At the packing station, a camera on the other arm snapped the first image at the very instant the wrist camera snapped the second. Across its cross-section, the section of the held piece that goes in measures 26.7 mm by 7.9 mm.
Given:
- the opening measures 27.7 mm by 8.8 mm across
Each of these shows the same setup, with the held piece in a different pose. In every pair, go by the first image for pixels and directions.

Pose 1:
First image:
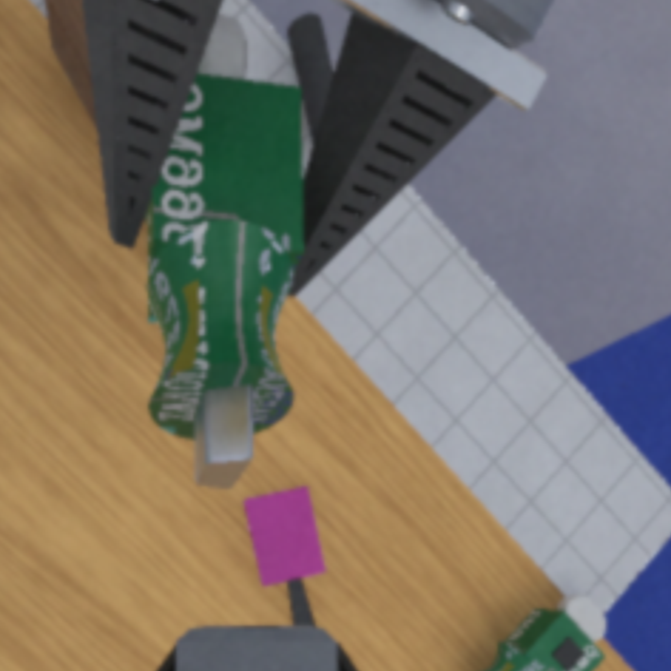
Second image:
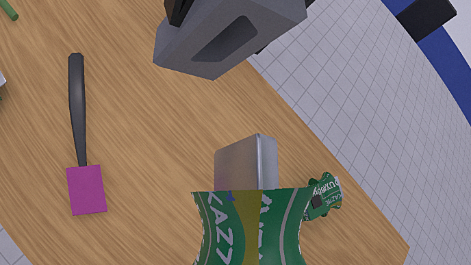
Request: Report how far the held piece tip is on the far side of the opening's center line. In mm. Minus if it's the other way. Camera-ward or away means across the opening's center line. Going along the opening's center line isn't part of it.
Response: 0
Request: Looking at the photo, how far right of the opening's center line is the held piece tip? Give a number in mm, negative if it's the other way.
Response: -6
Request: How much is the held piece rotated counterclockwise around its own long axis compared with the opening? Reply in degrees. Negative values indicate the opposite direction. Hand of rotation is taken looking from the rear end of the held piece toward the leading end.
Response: 11
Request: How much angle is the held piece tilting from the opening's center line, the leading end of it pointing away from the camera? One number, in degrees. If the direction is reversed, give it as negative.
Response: -1
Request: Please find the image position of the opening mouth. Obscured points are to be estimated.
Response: [255, 626]
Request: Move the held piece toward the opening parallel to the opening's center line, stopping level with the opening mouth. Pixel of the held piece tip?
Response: [220, 626]

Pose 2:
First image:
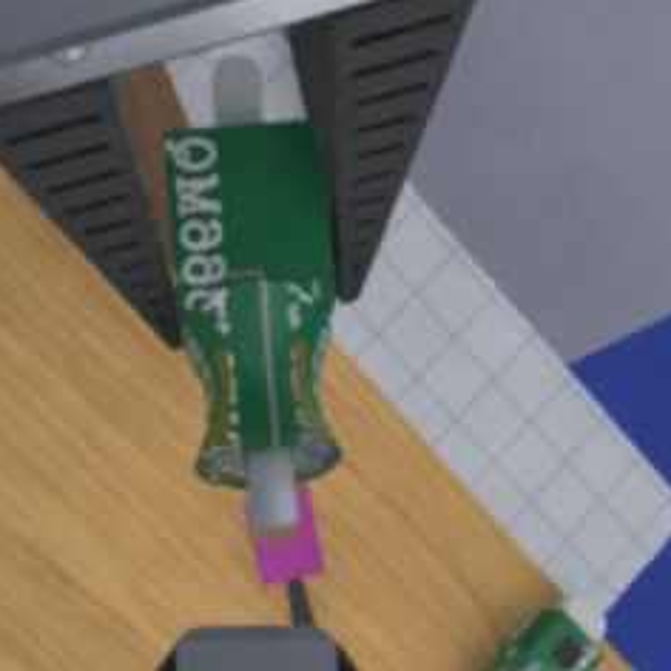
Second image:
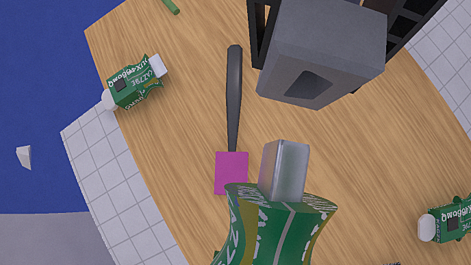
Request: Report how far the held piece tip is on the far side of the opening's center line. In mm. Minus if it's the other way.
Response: -5
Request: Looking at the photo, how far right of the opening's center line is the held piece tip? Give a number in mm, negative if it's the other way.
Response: 3
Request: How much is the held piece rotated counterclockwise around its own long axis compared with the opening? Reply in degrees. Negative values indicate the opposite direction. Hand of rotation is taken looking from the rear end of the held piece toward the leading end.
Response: 0
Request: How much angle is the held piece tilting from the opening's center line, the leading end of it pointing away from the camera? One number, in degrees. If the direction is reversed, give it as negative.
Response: 0
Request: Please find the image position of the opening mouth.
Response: [255, 626]
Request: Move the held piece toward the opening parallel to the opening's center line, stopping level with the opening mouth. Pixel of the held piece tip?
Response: [274, 627]

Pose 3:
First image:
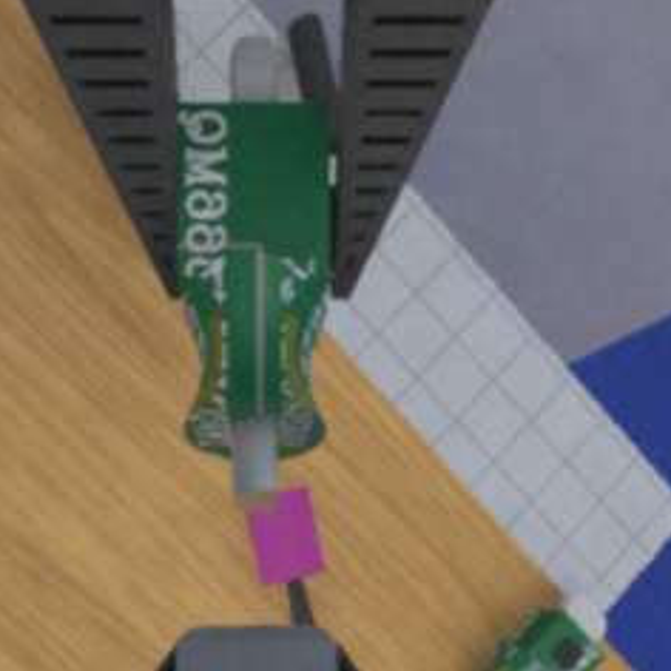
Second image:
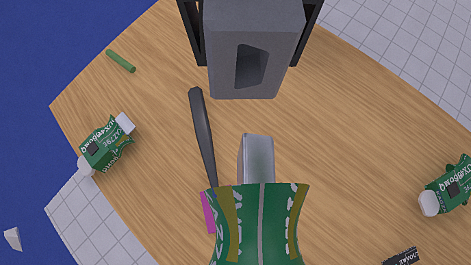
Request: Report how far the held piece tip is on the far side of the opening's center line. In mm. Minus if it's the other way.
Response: 0
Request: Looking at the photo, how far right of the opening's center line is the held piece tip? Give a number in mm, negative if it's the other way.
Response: 0
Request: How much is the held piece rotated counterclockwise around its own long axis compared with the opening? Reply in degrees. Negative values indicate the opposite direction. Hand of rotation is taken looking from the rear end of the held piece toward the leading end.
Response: 0
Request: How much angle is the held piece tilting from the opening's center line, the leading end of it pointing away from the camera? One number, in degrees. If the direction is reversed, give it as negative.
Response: 0
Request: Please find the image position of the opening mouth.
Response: [255, 626]
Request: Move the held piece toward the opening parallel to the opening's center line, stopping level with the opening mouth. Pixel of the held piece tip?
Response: [255, 626]

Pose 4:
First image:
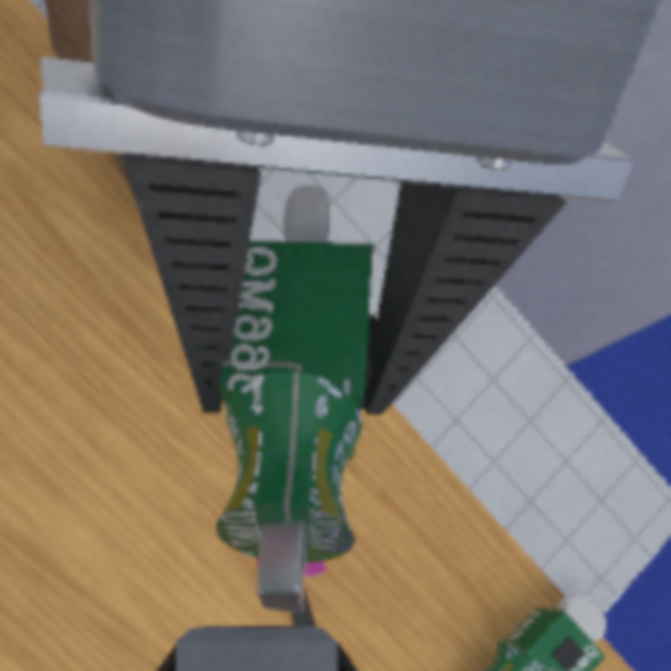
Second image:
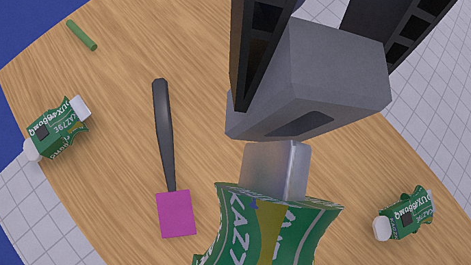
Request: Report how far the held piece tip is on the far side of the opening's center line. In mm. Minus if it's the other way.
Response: 2
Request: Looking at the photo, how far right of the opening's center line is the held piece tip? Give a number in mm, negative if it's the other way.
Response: 5
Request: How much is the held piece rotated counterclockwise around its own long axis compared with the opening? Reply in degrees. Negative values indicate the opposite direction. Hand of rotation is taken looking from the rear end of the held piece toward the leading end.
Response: -4
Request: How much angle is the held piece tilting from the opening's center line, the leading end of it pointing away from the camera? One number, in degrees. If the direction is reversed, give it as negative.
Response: -7
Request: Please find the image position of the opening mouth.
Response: [255, 626]
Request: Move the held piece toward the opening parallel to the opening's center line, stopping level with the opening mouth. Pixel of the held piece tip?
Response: [280, 626]

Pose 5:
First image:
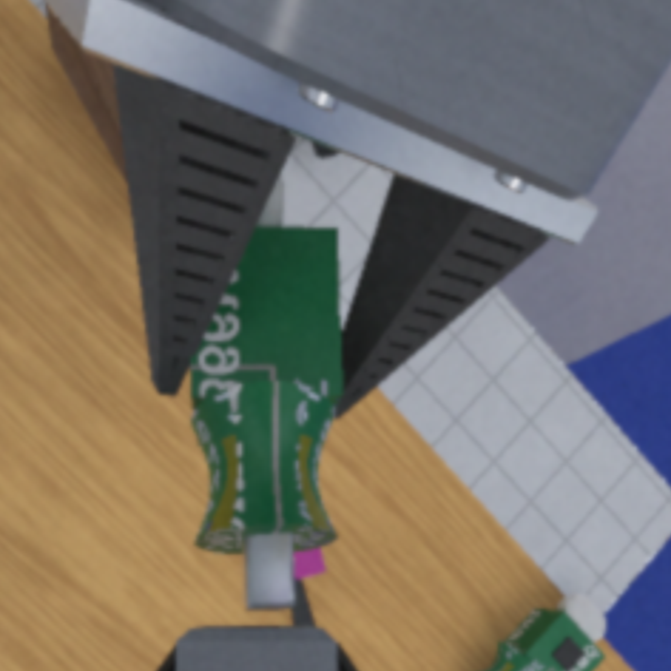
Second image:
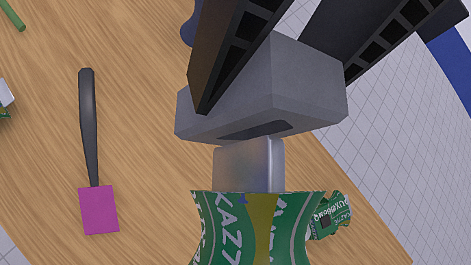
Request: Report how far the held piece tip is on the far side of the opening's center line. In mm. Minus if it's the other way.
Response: 0
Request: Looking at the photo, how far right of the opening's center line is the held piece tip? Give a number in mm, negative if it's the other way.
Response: 2
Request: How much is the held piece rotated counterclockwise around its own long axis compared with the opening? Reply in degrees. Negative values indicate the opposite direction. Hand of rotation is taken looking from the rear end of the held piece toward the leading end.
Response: 3
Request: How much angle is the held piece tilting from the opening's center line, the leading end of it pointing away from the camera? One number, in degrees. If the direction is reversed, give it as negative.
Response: -1
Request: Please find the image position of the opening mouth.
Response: [255, 626]
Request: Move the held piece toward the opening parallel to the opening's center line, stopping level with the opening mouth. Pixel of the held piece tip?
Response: [266, 626]
